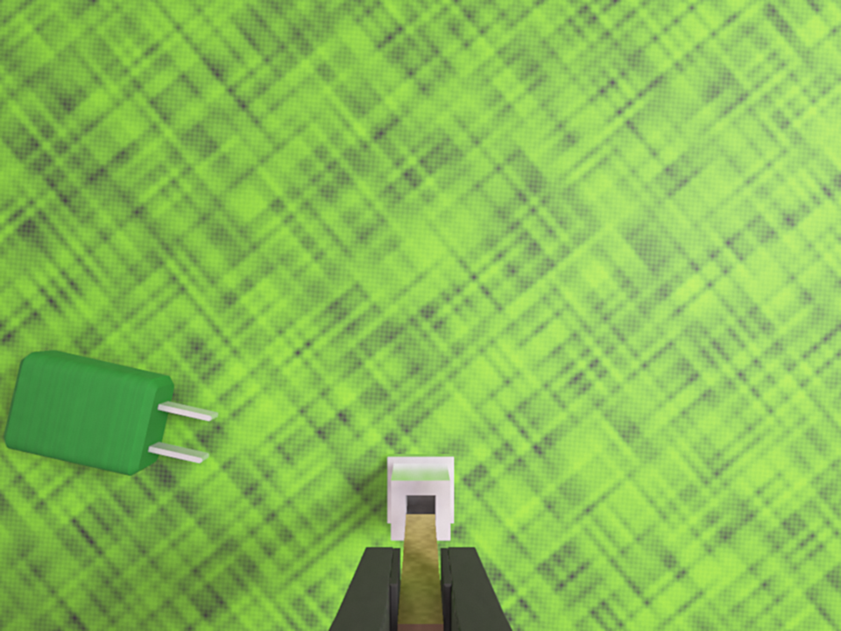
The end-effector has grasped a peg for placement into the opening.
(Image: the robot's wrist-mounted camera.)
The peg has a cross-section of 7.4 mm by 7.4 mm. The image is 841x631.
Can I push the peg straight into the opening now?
Yes. It's lined up and straight, so guide it straight in.
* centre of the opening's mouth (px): [420, 510]
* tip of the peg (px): [420, 528]
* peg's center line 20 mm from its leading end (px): [420, 562]
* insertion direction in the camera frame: [0.00, 0.00, 1.00]
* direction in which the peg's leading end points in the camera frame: [0.00, 0.00, 1.00]
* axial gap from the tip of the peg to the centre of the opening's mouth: 14 mm
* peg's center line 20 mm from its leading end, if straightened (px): [420, 561]
